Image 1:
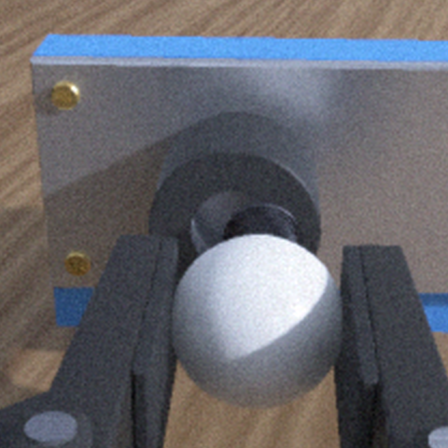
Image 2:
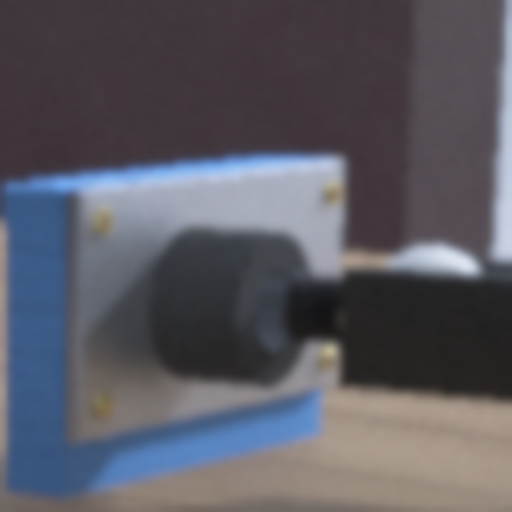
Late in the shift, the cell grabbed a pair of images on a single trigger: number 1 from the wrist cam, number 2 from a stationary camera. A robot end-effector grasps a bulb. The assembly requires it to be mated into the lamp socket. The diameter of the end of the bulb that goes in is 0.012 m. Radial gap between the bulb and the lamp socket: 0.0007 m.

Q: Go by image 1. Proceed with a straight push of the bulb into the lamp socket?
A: Not yet. Shift the bulb 4.2 mm left. Then guide it straight in.
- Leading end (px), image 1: (262, 236)
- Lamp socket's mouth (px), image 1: (234, 231)
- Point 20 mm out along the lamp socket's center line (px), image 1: (228, 293)
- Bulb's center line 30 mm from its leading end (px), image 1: (256, 339)
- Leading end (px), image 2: (297, 307)
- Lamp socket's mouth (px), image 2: (276, 309)
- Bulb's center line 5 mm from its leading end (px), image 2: (321, 309)
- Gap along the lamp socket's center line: 1.7 mm
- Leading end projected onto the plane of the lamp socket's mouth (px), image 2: (288, 306)
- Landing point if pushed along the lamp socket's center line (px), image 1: (262, 231)
